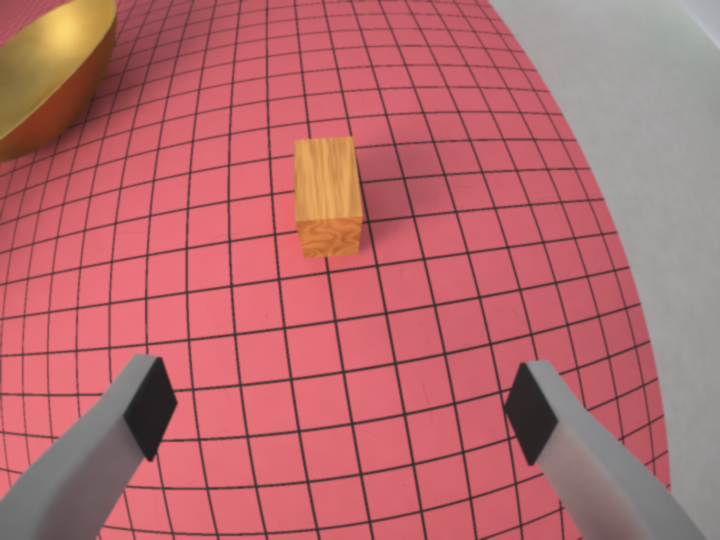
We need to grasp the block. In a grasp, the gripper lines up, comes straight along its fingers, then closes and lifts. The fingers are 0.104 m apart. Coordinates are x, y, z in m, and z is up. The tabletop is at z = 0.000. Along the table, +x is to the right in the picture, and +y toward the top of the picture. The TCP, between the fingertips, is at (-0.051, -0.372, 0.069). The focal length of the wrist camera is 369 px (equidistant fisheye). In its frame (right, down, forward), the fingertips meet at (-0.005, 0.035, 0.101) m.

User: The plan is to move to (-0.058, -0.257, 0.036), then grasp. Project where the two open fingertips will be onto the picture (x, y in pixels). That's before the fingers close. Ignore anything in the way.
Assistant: (227, 138) and (437, 141)

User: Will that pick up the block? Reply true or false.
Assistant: true

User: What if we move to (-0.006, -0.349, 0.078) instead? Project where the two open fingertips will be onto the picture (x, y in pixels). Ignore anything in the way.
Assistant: (315, 303) and (624, 301)

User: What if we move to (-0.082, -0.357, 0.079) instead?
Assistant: (80, 319) and (419, 335)

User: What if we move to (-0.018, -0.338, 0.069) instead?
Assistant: (281, 276) and (582, 280)

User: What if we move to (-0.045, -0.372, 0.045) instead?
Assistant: (214, 385) and (498, 386)

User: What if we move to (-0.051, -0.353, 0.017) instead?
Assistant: (224, 342) and (458, 346)

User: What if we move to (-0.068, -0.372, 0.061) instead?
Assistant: (137, 376) and (451, 390)

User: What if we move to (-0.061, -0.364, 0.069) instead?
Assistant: (145, 350) and (480, 360)

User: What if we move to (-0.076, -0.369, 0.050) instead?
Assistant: (136, 367) and (421, 382)
